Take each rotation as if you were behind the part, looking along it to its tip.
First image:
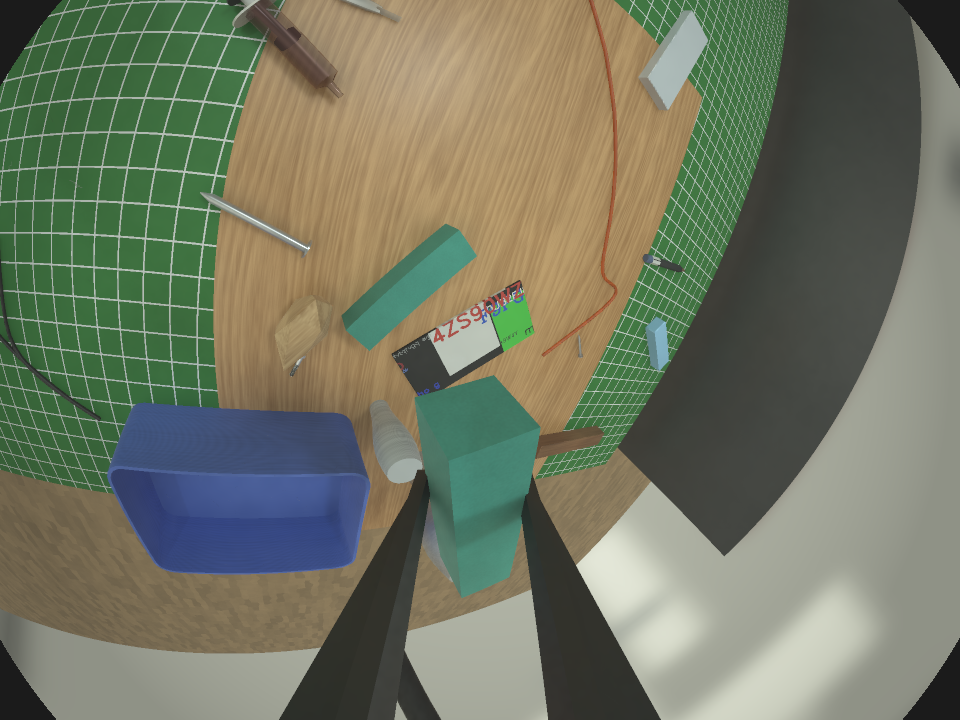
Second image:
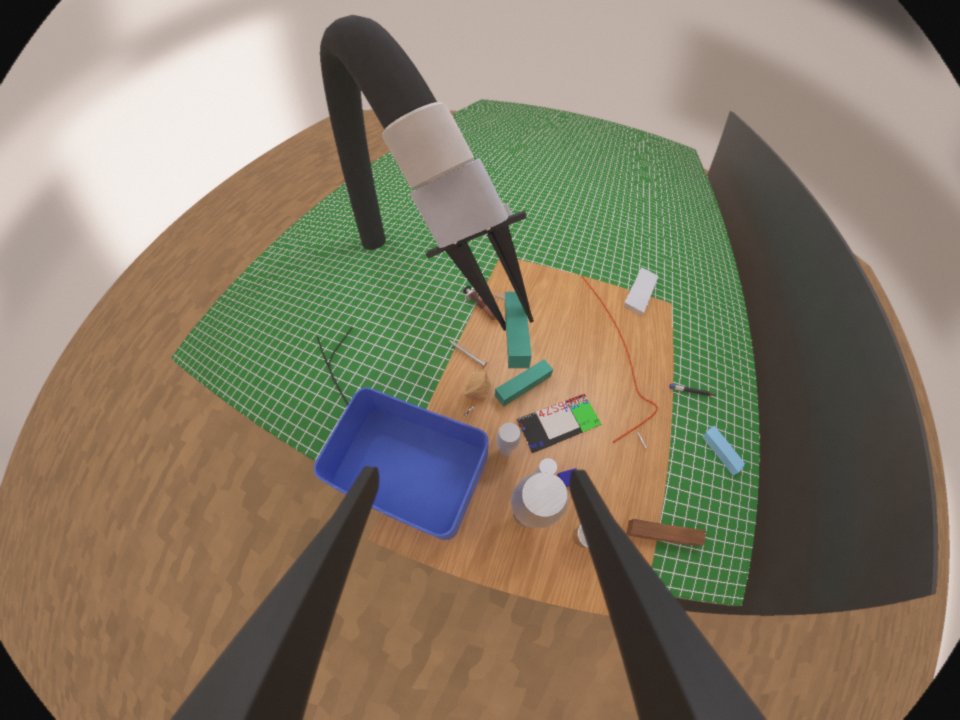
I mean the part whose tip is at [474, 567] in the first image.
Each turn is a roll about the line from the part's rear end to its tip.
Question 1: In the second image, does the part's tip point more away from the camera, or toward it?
toward
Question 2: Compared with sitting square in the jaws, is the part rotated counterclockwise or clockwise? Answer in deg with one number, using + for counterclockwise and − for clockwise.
26
